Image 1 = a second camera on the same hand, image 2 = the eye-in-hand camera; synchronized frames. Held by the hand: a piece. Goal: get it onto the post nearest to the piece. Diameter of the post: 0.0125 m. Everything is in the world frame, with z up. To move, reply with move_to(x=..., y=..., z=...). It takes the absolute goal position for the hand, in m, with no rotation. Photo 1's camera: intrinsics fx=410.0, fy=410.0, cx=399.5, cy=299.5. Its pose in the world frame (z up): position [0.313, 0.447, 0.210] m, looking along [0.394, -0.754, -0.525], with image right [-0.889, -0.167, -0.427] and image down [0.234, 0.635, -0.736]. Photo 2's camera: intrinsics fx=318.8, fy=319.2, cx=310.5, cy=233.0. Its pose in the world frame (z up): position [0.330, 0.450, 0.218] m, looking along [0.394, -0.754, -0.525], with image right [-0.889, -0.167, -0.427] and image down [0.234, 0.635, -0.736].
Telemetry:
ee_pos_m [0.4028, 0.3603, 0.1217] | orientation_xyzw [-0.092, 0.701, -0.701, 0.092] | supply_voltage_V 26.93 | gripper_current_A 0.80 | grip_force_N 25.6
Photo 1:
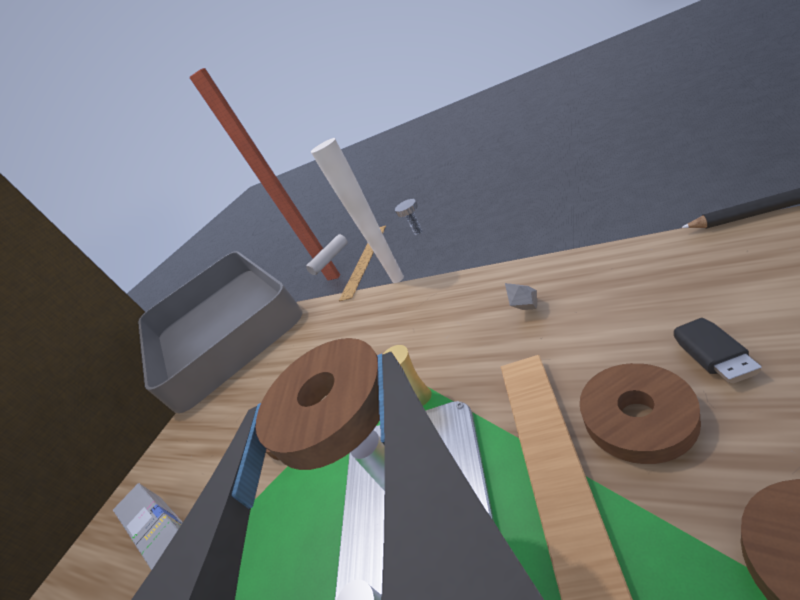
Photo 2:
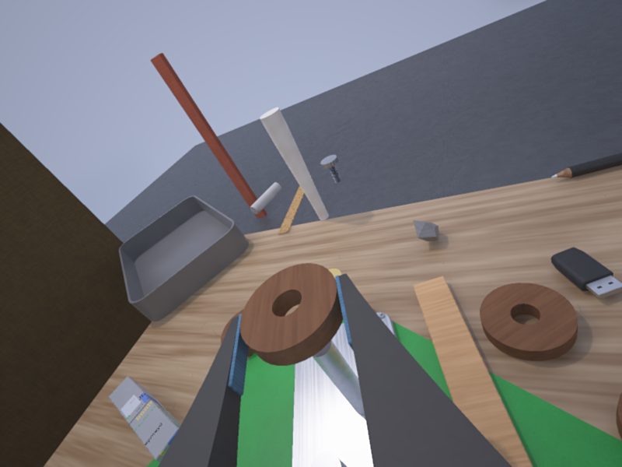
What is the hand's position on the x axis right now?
0.4028 m
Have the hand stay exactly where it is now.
move_to(x=0.4028, y=0.3603, z=0.1217)
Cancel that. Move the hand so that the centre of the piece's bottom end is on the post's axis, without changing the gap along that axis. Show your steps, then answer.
Now at [0.4028, 0.3603, 0.1217]
Move by [-0.0004, -0.0001, 0.0000]
x: 0.4028 - 0.0004 = 0.4024
y: 0.3603 - 0.0001 = 0.3602
z: 0.1217 + 0.0000 = 0.1217
=> move_to(x=0.4024, y=0.3602, z=0.1217)
